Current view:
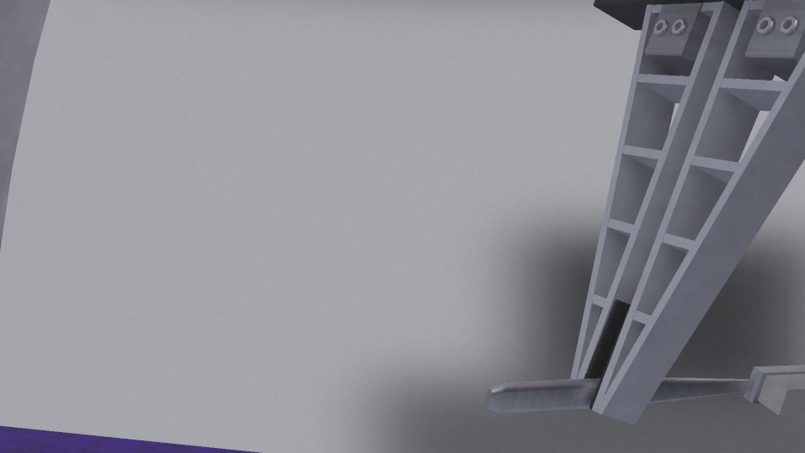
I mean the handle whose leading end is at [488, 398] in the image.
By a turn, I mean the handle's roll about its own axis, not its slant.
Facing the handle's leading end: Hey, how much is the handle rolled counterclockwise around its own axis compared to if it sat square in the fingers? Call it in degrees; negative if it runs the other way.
-11
